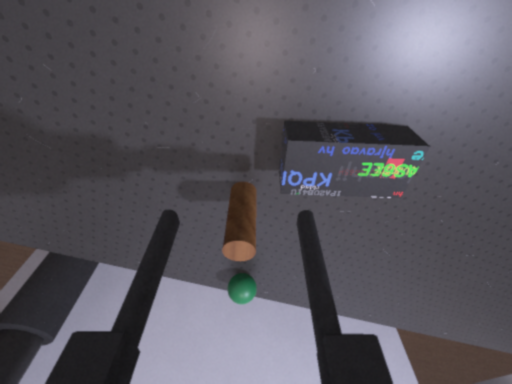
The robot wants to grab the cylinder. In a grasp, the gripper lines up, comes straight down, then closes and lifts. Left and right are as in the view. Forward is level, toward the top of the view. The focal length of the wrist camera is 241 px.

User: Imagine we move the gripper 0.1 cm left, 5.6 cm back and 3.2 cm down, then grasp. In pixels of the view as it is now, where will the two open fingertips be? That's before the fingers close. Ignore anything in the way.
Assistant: [199, 236] and [284, 236]

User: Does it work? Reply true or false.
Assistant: false
